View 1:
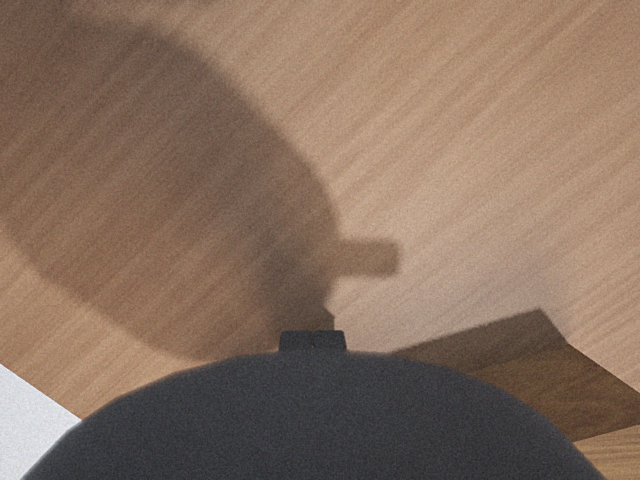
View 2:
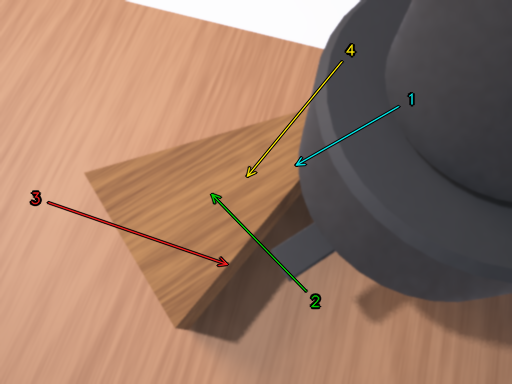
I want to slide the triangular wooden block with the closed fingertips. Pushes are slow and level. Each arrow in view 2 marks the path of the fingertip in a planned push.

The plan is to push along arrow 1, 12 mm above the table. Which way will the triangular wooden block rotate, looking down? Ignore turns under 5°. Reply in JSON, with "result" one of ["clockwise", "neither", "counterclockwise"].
{"result": "counterclockwise"}
